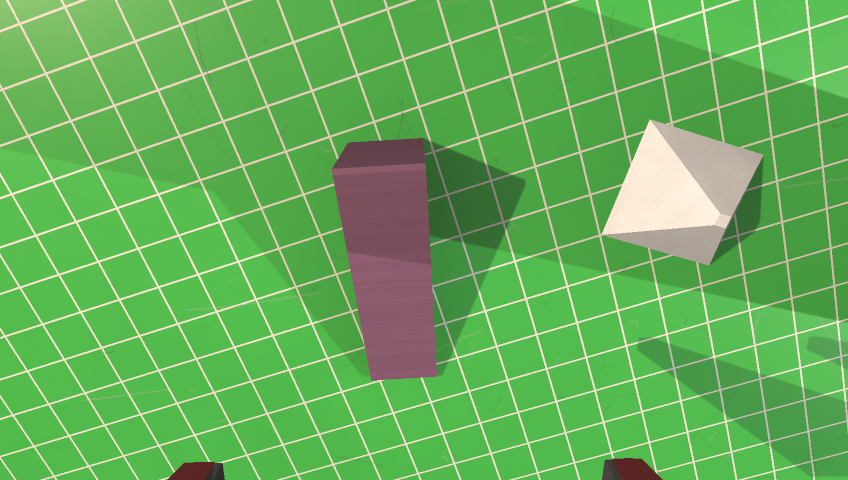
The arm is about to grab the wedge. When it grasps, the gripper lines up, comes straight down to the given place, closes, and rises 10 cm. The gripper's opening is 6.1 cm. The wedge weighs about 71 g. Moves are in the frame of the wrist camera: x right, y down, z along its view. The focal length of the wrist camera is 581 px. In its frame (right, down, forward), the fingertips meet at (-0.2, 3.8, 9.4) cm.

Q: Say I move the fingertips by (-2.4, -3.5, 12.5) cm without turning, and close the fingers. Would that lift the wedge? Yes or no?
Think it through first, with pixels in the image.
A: Open fingertips: (275, 247) and (437, 247)
Their height above the table: 2.0 cm
Way in: clear.
The fingers overlap it by 1.4 cm from their tips.
Width at the pads: 2.8 cm
Once gripped, the pads press on it head-on.
Weight: about 71 g
Center of mass: (391, 244), 0.1 cm horizontally from the middle of where it's gripped
The pads can hold that.
Answer: Yes

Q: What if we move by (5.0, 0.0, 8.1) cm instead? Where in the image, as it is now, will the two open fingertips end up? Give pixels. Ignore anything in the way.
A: (482, 366) and (684, 365)

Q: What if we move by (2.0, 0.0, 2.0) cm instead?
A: (362, 433) and (672, 431)

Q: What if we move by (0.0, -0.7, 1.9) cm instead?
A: (258, 399) and (572, 397)

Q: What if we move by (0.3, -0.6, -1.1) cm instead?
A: (219, 467) and (646, 463)

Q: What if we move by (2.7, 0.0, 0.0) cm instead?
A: (395, 476) and (770, 472)
